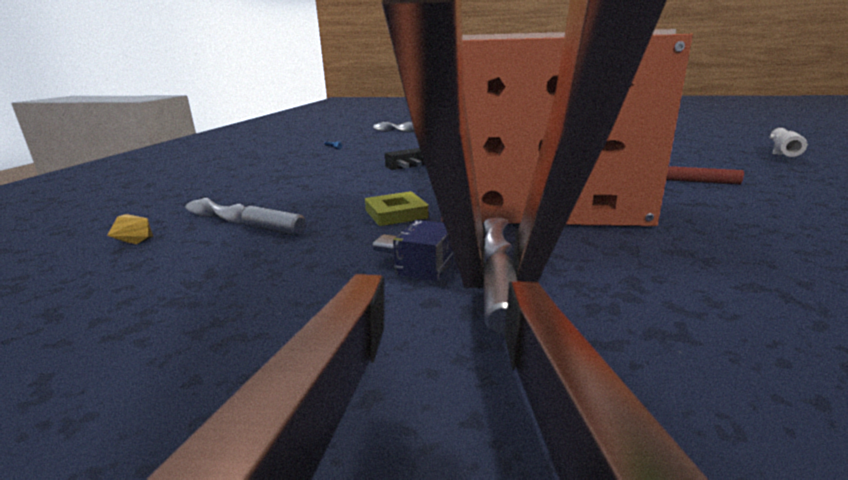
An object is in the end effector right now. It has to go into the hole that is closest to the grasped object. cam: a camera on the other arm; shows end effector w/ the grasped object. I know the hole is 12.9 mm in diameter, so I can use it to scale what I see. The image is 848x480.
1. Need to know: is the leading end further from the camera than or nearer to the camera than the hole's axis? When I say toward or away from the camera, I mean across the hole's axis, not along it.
further

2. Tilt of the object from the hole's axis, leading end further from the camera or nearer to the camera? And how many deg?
further, 1°

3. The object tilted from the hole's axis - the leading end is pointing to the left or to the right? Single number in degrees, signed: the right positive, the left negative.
-1

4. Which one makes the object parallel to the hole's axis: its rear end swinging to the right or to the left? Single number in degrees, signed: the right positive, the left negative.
-1

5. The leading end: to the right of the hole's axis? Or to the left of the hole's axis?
right

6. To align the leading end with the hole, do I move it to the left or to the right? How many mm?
left, 1.8 mm

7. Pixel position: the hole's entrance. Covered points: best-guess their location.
(492, 201)

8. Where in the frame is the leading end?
(496, 222)

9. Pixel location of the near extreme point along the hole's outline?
(492, 190)

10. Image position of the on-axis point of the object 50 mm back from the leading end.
(499, 264)

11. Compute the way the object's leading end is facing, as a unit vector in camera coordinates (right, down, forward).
[0.10, -0.39, 0.91]

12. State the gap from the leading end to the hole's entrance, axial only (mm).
28.3 mm

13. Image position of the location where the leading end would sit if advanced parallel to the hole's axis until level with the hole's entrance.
(495, 205)

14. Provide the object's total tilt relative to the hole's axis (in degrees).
1°
